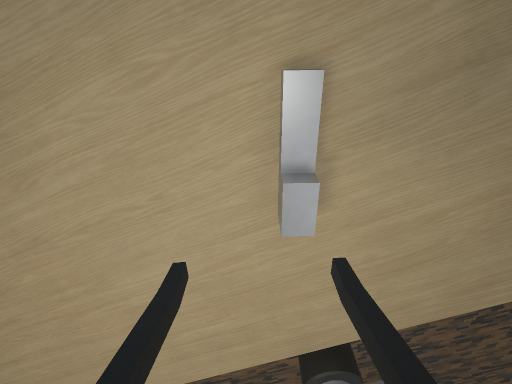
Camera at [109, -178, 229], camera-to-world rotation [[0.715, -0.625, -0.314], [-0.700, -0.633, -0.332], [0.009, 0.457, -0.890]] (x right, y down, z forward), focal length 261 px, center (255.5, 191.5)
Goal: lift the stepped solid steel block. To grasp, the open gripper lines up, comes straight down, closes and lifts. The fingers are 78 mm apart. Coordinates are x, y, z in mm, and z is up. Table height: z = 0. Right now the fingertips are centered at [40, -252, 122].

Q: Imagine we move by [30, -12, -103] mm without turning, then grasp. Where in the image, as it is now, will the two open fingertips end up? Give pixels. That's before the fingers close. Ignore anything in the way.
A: [246, 173] and [336, 170]

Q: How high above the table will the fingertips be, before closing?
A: 18 mm

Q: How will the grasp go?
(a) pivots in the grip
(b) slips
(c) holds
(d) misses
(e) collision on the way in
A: c

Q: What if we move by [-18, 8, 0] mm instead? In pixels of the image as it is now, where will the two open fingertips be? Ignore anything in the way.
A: [155, 278] and [296, 275]

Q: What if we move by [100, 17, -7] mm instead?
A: [307, 111] and [492, 105]

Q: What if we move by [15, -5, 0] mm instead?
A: [212, 260] and [360, 255]

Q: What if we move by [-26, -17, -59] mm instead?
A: [199, 244] and [297, 241]
